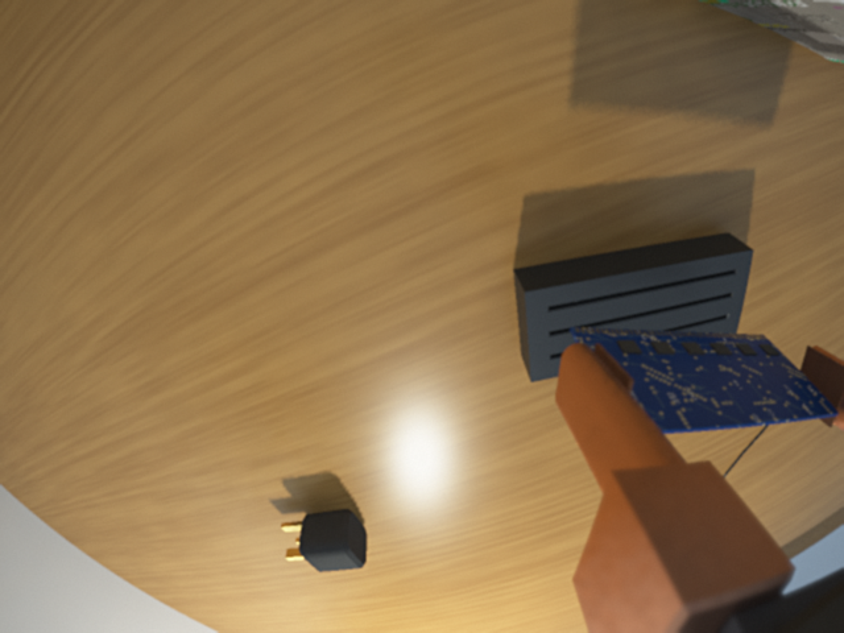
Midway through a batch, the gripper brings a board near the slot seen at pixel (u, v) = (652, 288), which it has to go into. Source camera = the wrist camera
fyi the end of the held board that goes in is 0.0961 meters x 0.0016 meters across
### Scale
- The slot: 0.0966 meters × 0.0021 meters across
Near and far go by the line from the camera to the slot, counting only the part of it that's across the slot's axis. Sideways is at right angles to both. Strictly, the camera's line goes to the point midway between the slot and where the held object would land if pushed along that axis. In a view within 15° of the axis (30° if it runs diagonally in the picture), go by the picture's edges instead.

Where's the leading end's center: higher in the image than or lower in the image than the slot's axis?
lower

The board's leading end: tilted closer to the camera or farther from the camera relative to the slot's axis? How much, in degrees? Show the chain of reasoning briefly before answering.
Leading end at (680, 332)
50 mm back along its center line: (745, 414)
If it were straight, that would be at (748, 420)
The difference has a component of 6.2 px closer to the camera
At about 1.38 px/mm, that's 6.2 / 1.38 = 4.5 mm
Its rear end leans asin(4.5 / 50) = 5° that way, so its leading end points farther from the camera
=> 5 deg farther

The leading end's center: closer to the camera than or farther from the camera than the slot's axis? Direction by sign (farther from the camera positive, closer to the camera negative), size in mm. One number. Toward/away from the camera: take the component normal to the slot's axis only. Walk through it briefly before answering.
Leading end at (680, 332), slot at (652, 288)
Gap along the axis ≈ 25.8 mm
Pushed straight in, it lands at (651, 299)
Its miss has a component of 7.1 px farther from the camera
Scale that way ≈ 1.67 px/mm
Offset = 7.1 / 1.67 = 4.3 mm
=> +4.3

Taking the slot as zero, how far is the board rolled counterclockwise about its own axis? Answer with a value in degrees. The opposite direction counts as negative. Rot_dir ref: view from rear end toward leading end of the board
-13
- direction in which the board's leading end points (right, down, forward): [0.02, -0.48, 0.88]
